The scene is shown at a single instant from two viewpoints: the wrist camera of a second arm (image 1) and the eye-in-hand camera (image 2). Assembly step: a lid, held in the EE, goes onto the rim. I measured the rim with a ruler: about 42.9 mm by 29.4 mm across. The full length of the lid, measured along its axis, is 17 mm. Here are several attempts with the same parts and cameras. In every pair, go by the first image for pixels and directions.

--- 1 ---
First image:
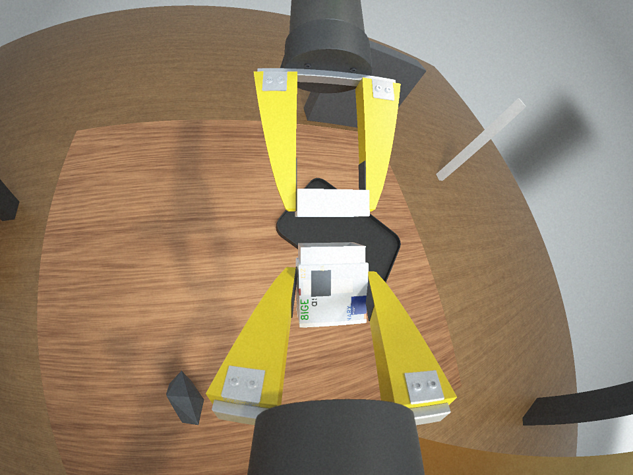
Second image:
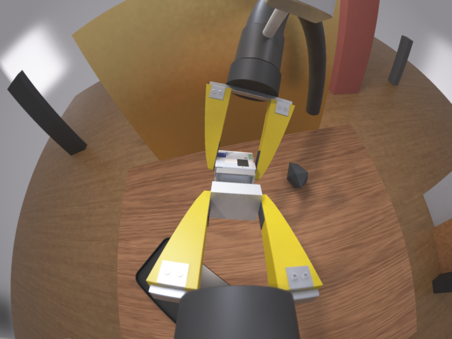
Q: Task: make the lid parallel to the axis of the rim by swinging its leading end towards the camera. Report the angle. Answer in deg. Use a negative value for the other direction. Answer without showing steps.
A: 0

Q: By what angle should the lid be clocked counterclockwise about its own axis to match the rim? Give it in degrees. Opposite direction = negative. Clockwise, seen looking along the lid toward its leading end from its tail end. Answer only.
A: 0

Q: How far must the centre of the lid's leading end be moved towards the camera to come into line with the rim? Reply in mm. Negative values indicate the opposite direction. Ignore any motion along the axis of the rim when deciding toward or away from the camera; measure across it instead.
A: 0

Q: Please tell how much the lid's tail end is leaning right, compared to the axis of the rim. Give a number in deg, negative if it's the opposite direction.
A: 0

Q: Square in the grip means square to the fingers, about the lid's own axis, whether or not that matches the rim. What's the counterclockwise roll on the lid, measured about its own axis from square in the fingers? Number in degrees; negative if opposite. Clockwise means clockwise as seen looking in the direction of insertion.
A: 0

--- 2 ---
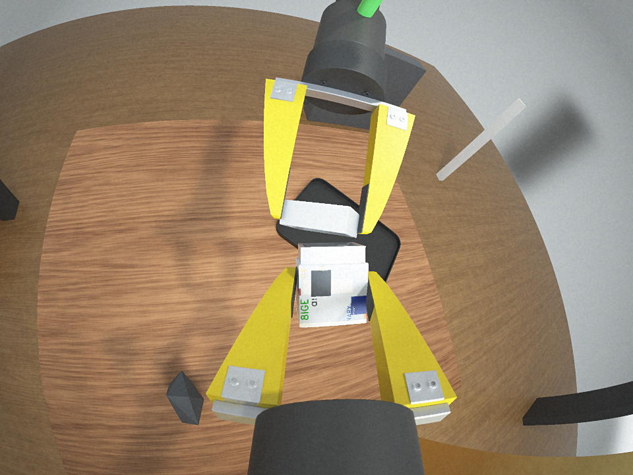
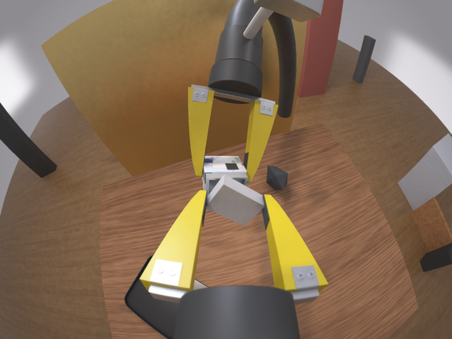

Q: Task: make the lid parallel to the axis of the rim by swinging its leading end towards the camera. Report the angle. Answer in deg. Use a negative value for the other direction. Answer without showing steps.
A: -6

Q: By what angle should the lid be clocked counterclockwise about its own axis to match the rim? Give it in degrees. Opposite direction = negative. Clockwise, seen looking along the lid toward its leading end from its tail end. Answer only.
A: +28

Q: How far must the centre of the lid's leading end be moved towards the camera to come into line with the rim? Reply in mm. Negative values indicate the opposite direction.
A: 0

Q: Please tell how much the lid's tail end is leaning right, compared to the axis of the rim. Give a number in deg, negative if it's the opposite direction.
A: +9

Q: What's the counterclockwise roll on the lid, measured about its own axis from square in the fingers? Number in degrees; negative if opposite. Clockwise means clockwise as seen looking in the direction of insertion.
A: -28

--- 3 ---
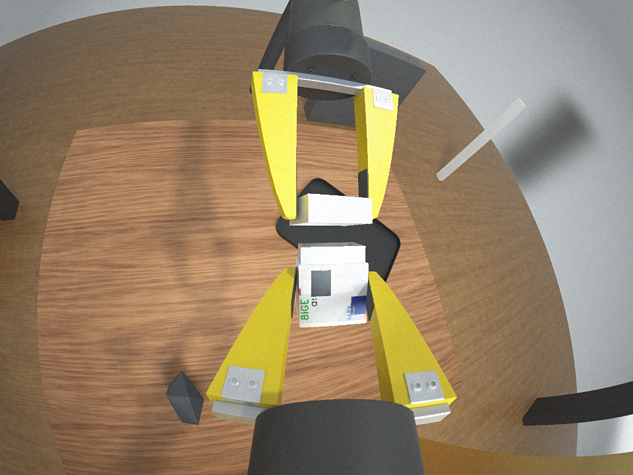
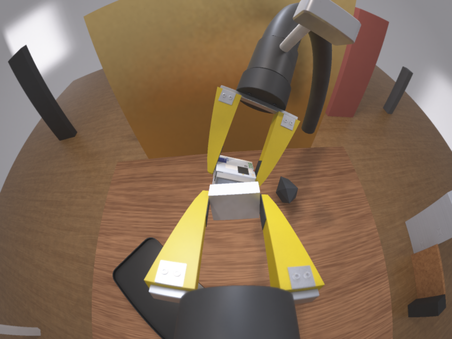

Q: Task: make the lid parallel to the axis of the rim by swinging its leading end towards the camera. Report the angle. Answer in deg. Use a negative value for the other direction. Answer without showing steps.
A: -4

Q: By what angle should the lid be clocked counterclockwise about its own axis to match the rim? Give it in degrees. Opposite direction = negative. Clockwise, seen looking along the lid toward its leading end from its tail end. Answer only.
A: -18

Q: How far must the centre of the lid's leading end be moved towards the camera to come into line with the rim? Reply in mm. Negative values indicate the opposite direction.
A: -4

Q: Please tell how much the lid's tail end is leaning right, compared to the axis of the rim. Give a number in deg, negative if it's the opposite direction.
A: -1

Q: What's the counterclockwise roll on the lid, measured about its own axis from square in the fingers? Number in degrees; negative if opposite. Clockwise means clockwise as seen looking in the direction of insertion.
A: +10

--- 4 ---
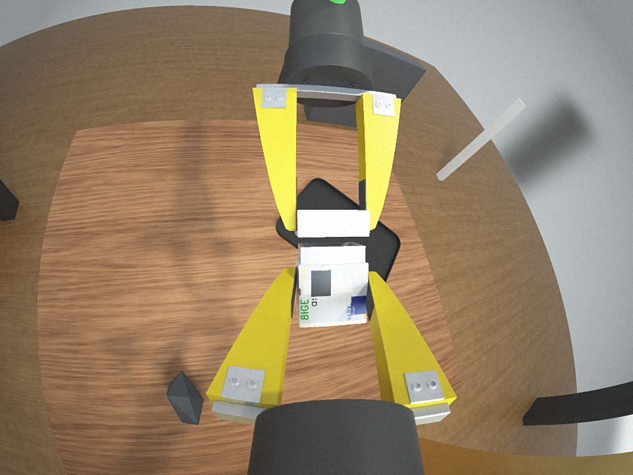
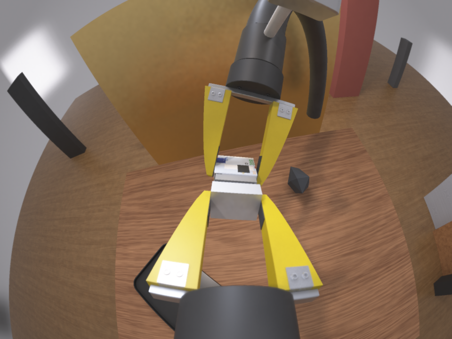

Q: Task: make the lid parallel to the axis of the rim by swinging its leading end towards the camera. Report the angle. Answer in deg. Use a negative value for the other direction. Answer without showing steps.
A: 0

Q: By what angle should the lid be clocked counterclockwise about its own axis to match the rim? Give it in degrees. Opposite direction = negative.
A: 0

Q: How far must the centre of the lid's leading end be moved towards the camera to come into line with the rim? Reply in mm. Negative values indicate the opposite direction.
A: 0

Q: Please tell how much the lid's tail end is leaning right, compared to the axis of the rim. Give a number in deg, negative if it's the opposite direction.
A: 0

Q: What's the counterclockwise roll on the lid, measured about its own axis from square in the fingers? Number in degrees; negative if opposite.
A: 0

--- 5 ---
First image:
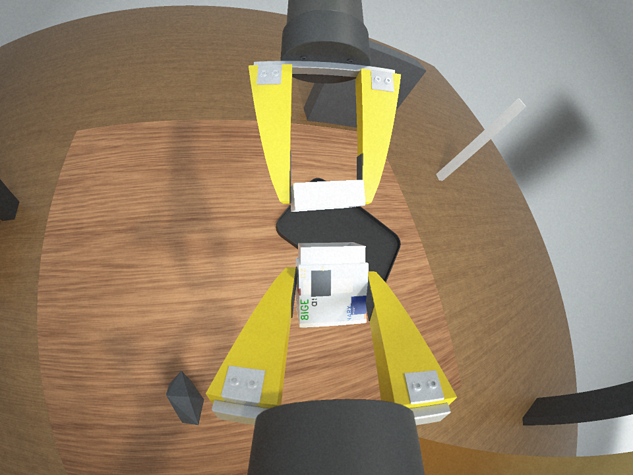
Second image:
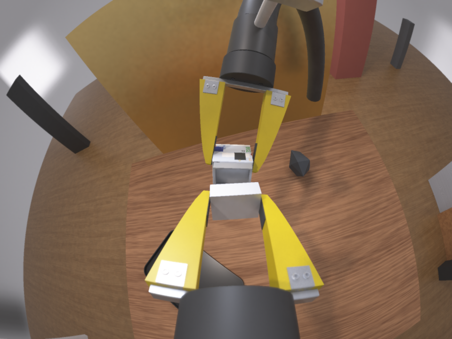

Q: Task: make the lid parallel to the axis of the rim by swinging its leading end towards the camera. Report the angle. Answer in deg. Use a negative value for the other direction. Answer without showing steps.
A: +1

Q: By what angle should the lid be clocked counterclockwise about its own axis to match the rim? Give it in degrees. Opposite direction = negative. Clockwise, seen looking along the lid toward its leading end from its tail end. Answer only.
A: -2

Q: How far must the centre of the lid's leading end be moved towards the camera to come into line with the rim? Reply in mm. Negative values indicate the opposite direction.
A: +2

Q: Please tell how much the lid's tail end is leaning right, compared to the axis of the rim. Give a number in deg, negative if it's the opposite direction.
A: -4

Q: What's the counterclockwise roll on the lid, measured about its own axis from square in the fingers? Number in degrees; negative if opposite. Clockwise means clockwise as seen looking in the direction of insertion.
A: +5
